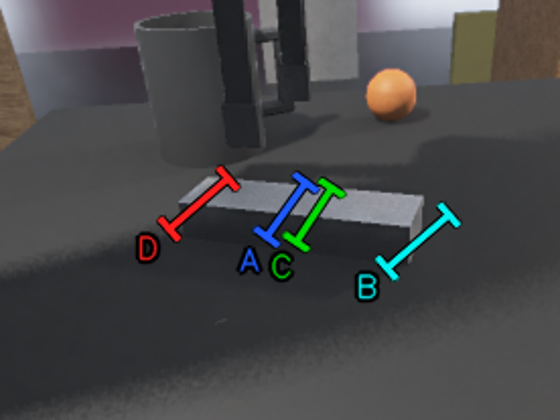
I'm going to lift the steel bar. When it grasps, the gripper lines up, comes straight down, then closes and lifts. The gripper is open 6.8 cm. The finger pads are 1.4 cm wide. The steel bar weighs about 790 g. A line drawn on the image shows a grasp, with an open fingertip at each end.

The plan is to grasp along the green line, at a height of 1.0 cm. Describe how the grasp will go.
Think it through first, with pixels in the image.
Open fingertips: [296, 242] and [331, 187]
Way in: clear.
The fingers overlap it by 1.2 cm from their tips.
Width at the pads: 3.5 cm
Once gripped, the pads press on it head-on.
Weight: about 790 g
Center of mass: [300, 217], 0.6 cm horizontally from the middle of where it's gripped
The pads can hold that.
Answer: It's held firmly, and lifts cleanly.
